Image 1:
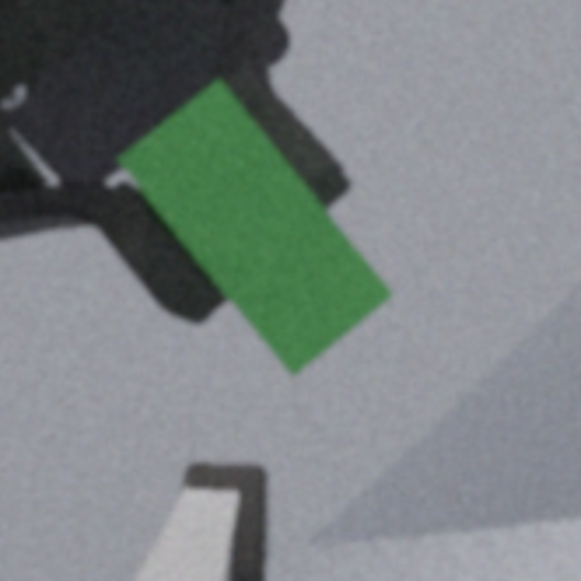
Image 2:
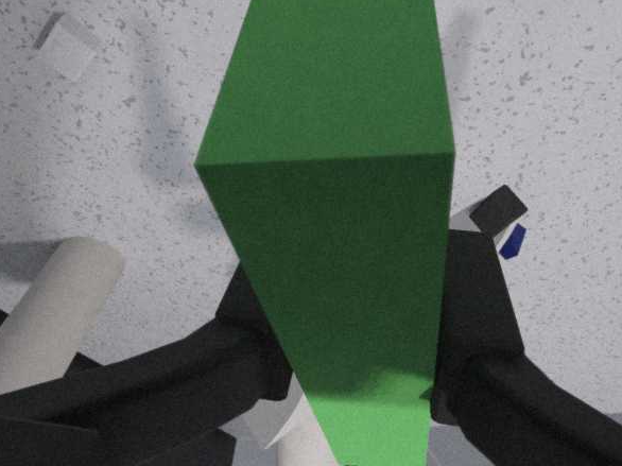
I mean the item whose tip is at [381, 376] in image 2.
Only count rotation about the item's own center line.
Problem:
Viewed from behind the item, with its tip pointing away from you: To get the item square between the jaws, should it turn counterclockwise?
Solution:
no

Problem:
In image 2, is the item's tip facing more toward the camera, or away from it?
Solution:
away
